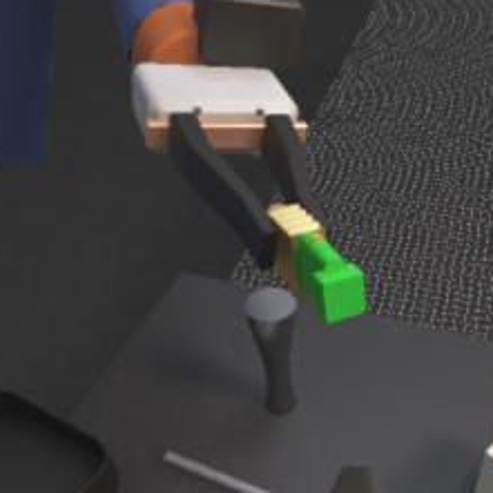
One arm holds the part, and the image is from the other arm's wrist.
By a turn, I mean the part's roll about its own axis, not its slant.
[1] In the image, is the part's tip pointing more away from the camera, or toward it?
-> Toward
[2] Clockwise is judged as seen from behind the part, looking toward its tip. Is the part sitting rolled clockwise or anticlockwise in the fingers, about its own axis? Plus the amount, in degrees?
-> Clockwise, 11°
